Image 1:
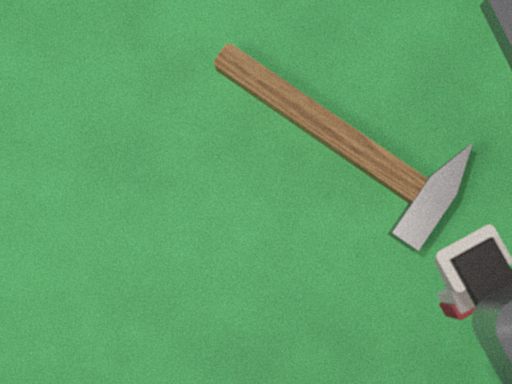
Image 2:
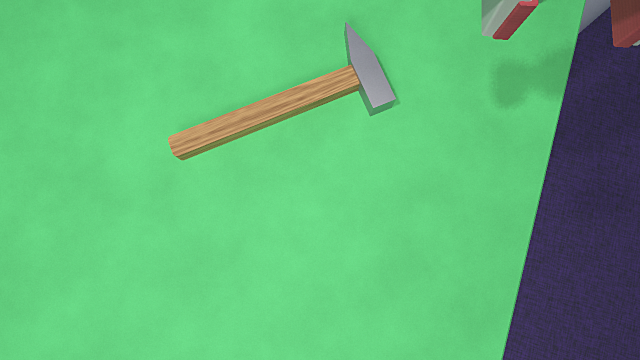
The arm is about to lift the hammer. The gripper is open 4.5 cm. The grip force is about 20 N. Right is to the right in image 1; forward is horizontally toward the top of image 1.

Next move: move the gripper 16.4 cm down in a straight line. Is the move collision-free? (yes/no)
yes
